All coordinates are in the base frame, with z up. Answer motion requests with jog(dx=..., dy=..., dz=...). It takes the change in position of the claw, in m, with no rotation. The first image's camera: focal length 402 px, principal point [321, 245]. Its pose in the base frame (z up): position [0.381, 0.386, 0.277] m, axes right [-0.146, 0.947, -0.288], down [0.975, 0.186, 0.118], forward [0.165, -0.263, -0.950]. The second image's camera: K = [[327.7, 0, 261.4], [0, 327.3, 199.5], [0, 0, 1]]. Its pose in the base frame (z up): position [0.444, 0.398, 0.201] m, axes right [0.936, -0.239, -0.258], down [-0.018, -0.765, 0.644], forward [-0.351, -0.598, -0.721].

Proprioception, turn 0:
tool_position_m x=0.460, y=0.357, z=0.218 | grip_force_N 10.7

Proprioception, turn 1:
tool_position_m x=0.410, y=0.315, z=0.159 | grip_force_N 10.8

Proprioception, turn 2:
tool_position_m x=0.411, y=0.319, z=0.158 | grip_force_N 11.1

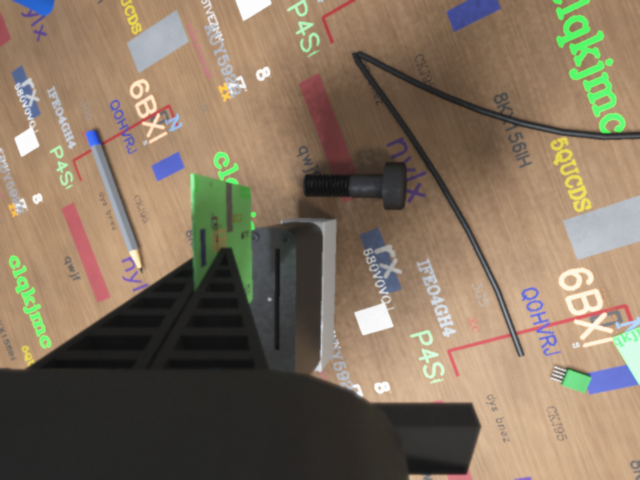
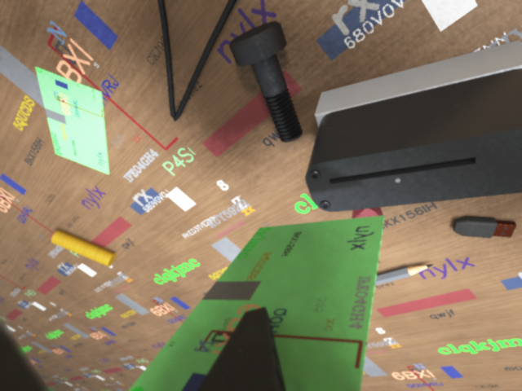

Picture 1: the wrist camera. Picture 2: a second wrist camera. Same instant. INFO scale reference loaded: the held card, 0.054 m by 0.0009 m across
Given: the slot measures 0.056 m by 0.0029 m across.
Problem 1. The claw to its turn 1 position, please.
jog(dx=-0.001, dy=-0.004, dz=0.001)
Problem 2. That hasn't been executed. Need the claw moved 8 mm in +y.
jog(dx=0.000, dy=0.008, dz=0.000)
